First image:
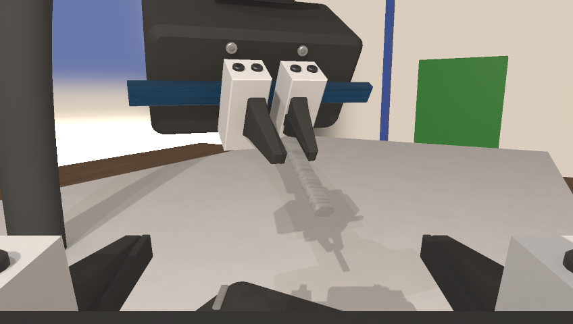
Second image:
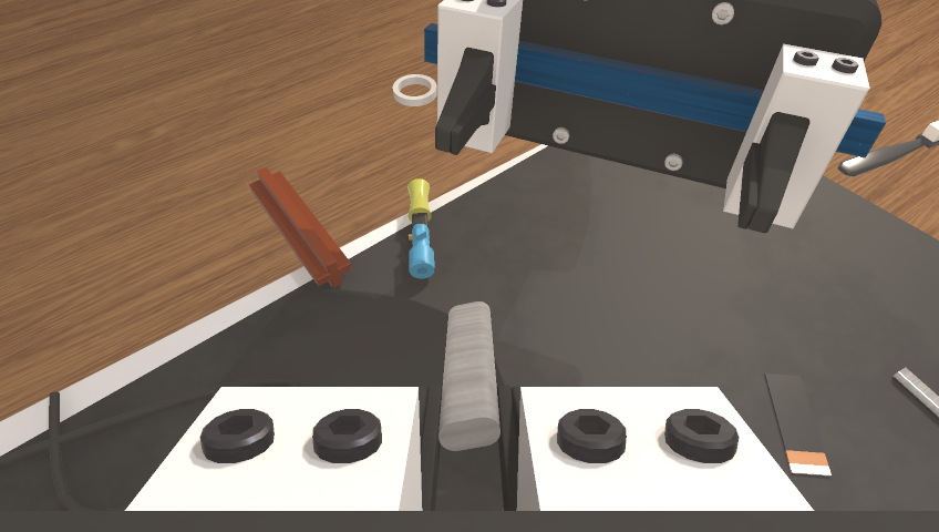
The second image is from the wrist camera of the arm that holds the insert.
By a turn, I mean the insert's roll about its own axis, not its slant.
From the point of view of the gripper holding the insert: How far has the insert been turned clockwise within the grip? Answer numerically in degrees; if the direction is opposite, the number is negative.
-11.8
